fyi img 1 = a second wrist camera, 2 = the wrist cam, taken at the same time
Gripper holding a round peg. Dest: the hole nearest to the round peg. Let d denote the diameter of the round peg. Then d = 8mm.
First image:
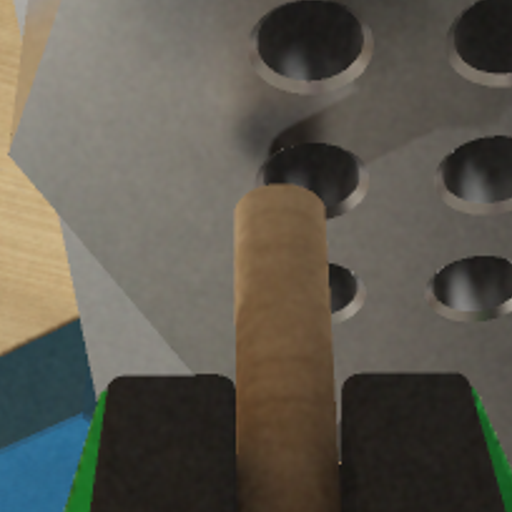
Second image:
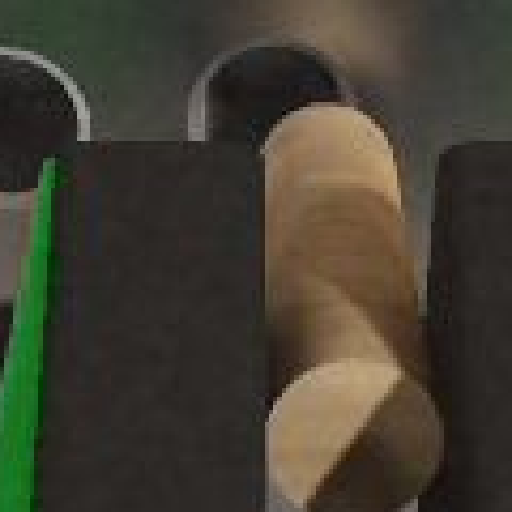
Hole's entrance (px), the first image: (312, 183)
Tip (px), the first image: (279, 213)
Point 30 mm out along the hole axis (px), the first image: (327, 463)
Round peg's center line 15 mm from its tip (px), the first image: (284, 354)
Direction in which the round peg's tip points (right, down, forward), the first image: [-0.02, -0.80, 0.60]
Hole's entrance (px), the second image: (272, 119)
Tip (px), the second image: (325, 169)
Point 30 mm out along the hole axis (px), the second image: (279, 322)
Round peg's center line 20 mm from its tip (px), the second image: (337, 287)
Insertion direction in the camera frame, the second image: [0.01, -0.45, 0.89]
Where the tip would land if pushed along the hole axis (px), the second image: (323, 140)
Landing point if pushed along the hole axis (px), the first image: (278, 173)
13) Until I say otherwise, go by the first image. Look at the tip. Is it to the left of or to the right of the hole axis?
Left
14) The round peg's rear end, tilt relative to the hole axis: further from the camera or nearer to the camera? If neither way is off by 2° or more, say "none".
Further
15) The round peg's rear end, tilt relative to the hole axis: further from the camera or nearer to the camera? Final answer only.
Further
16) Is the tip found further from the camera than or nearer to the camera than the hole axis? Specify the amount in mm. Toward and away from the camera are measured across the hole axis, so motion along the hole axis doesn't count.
1.5 mm nearer
